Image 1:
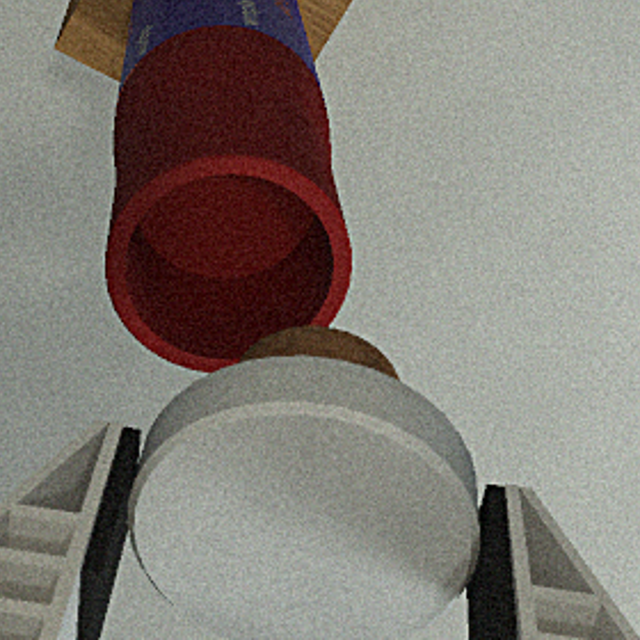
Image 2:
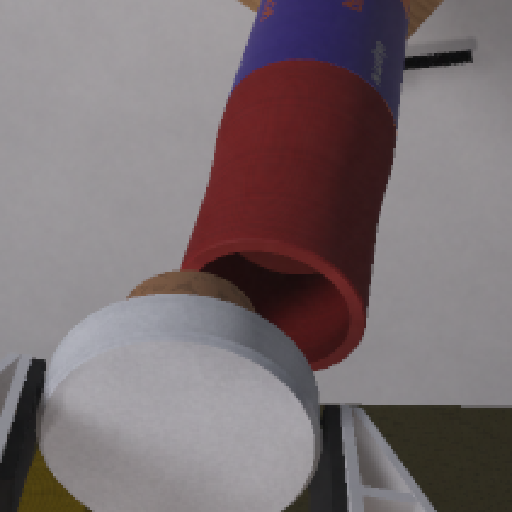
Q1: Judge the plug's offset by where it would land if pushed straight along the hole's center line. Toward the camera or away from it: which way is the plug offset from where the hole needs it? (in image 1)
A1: Away

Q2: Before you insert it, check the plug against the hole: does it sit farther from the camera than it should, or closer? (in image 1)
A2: Farther

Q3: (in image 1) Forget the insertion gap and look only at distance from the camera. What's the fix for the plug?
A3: Move it toward the camera.

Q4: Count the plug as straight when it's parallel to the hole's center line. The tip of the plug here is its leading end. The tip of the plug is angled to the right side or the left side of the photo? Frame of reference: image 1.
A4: It is angled to the right side.

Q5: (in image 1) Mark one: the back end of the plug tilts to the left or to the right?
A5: left

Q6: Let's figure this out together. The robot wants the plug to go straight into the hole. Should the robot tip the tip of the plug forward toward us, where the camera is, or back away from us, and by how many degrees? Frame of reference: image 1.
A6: Back away from us, 7 degrees.

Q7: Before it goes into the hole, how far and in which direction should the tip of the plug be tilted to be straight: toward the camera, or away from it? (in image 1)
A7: 7° away from the camera

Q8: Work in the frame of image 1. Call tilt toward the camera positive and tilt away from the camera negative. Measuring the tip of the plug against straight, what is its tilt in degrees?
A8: +7°

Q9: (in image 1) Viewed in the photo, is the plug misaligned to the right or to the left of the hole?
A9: Right

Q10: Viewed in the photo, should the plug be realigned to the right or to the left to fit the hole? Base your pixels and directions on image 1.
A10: Left

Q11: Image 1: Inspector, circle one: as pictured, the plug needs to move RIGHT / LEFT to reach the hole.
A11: Left
